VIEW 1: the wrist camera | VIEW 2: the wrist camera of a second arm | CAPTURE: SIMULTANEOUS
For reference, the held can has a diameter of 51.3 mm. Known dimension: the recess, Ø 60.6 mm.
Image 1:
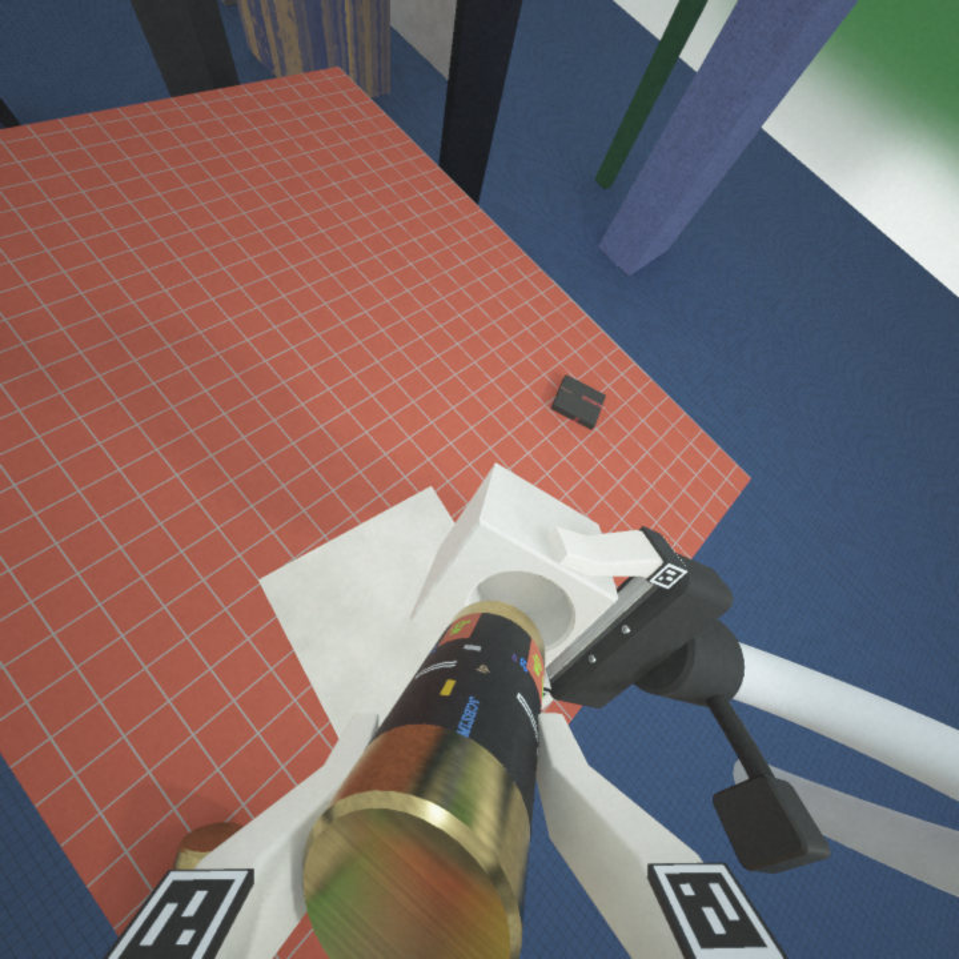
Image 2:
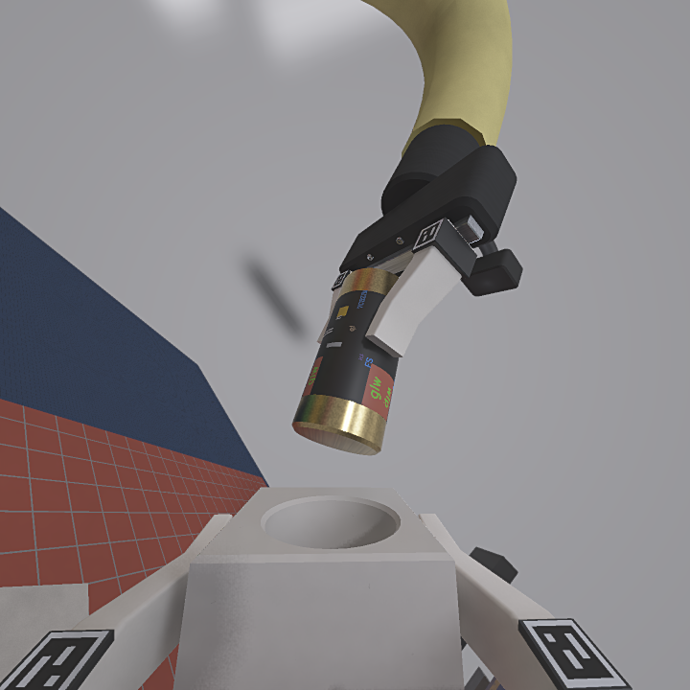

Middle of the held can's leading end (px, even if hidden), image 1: (494, 648)
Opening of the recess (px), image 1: (518, 615)
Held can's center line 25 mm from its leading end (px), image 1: (484, 677)
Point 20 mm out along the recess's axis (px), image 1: (516, 643)
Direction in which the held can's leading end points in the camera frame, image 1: [0.22, -0.07, 0.97]
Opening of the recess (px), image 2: (331, 515)
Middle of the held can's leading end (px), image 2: (334, 442)
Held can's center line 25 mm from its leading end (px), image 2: (346, 399)
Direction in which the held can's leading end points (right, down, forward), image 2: [-0.26, 0.84, -0.48]
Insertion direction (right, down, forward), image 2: [-0.01, 0.97, -0.25]
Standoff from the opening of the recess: 31.7 mm
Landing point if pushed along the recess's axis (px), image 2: (333, 506)
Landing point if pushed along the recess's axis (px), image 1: (500, 603)
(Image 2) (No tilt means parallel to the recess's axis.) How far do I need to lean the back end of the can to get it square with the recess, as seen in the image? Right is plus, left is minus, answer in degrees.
-14.9°
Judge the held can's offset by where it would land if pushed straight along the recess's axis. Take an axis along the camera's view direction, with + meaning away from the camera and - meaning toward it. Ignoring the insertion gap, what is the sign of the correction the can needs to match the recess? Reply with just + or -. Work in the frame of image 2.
-
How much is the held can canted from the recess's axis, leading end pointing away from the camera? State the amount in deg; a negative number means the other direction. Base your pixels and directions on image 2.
-15.0
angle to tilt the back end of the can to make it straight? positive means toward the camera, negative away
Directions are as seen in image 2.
+15.0°
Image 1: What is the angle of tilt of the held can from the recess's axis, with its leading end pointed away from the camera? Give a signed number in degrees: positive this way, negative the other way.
20.3
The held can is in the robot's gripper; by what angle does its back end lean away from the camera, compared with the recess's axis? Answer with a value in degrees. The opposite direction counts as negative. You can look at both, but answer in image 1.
-20.3
